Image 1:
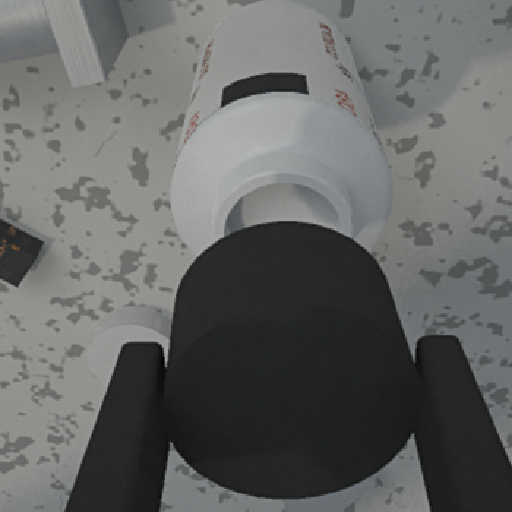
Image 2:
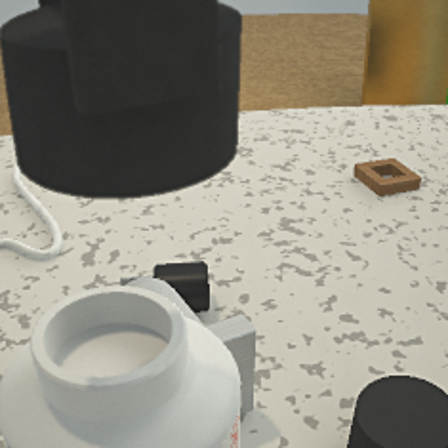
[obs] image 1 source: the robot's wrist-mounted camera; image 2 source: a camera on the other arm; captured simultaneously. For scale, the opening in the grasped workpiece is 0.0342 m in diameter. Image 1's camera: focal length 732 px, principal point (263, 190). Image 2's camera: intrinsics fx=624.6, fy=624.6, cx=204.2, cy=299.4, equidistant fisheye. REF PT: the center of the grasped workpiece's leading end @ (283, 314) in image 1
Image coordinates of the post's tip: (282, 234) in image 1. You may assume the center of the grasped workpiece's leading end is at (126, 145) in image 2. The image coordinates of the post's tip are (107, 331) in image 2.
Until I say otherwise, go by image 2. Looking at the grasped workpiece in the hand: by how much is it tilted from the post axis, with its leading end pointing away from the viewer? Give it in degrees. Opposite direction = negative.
1.9
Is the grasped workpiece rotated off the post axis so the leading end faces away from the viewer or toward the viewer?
away
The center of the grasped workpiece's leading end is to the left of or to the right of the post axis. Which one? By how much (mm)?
8.0 mm right
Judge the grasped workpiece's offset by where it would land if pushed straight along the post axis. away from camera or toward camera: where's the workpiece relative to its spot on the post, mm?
away from camera, 1.8 mm
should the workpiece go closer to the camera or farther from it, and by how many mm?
closer to the camera, 1.8 mm
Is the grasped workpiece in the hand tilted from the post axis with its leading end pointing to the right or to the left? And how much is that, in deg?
1.5 degrees left
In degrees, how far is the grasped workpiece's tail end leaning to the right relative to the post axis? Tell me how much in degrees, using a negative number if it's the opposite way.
1.5
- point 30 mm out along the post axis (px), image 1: (286, 316)
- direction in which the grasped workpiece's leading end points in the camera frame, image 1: [-0.04, -0.46, 0.89]
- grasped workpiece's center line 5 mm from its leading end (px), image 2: (125, 119)
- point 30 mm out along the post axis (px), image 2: (88, 203)
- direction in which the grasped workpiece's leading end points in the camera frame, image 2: [-0.01, 0.78, 0.63]
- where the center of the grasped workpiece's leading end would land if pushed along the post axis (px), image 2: (144, 320)
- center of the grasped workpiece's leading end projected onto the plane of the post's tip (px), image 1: (278, 204)
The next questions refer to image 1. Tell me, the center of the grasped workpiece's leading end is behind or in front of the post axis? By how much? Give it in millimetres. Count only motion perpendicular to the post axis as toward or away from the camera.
8.2 mm in front
